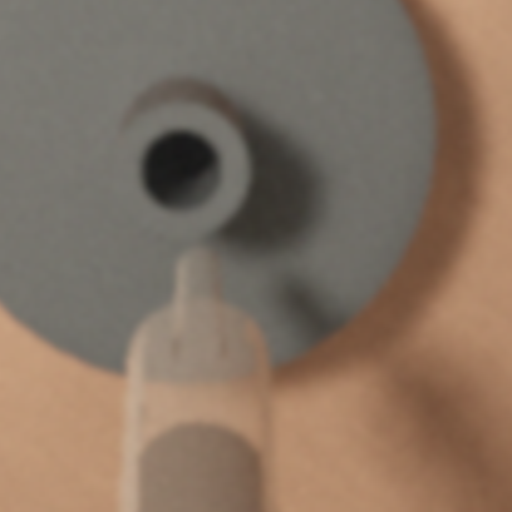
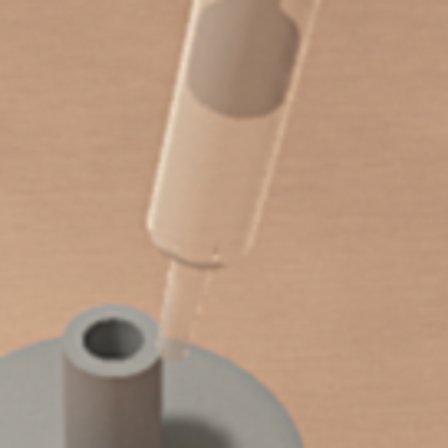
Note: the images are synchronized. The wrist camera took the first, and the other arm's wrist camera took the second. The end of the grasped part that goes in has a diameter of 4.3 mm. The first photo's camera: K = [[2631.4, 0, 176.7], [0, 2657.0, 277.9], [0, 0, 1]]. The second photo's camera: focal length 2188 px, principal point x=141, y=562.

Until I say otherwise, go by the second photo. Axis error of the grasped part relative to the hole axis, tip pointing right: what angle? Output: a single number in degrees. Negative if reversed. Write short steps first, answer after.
Tip at x=171, y=350
30 mm back along its center line: x=216, y=164
If it were straight, that would be at x=178, y=134
The difference has a component of 38.4 px right
At about 10.31 px/mm, that's 38.4 / 10.31 = 3.7 mm
Its back end leans asin(3.7 / 30) = 7° that way, so its tip points left
=> -7
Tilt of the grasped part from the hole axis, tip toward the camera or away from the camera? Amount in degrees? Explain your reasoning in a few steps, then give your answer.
If it were straight, the grasped part would be seen about 45° from end-on
It's seen about 38° from end-on
Its back end leans 45 - 38 = 7° toward the camera, so its tip points away from the camera
=> Away, 7 degrees
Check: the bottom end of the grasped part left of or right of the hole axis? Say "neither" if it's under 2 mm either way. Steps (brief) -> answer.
Tip at x=171, y=350, hole at x=113, y=339
Gap along the axis ≈ 3.0 mm
Pushed straight in, it lands at x=170, y=369
Its miss has a component of 58.1 px right
Scale that way ≈ 9.11 px/mm
Offset = 58.1 / 9.11 = 6.4 mm
=> Right
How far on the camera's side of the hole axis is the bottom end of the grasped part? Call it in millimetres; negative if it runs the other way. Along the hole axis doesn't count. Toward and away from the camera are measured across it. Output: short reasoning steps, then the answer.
Tip at x=171, y=350, hole at x=113, y=339
Gap along the axis ≈ 3.0 mm
Pushed straight in, it lands at x=170, y=369
Its miss has a component of 28.7 px toward the camera
Scale that way ≈ 6.47 px/mm
Offset = 28.7 / 6.47 = 4.4 mm
=> 4.4
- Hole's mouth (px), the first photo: x=181, y=170
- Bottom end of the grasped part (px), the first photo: x=198, y=268
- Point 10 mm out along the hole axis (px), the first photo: x=180, y=189
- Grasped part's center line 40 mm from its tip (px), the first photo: x=199, y=476
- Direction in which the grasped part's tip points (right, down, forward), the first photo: [0.01, -0.36, 0.93]
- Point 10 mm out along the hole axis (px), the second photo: x=113, y=273
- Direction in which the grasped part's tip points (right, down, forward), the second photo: [-0.13, 0.52, 0.84]
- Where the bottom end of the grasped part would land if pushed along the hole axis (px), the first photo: x=198, y=261
